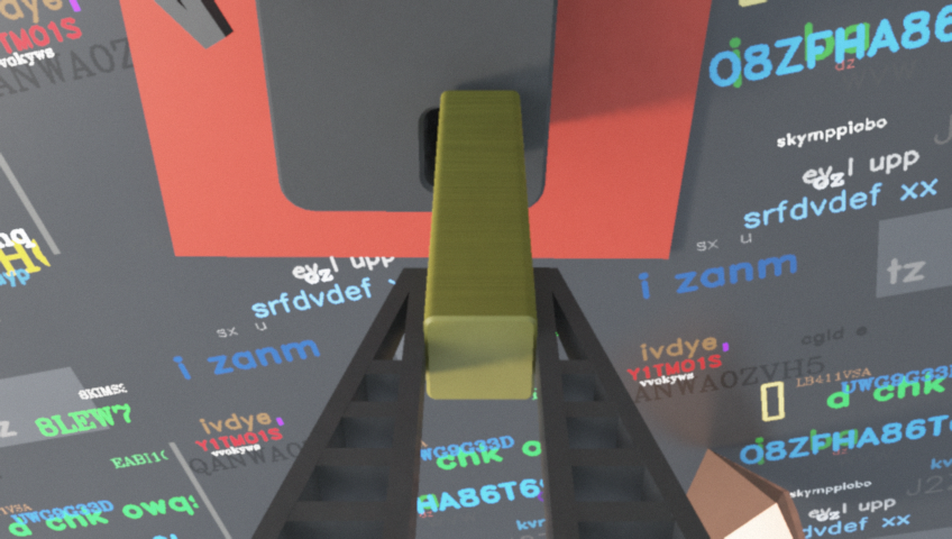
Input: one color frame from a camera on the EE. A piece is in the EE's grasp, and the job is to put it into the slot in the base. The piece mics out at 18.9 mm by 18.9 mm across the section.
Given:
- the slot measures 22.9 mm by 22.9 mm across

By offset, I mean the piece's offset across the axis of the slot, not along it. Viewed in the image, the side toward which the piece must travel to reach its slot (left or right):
Left

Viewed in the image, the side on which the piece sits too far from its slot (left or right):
Right

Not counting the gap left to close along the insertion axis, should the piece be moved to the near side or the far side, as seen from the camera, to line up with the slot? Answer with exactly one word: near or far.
far
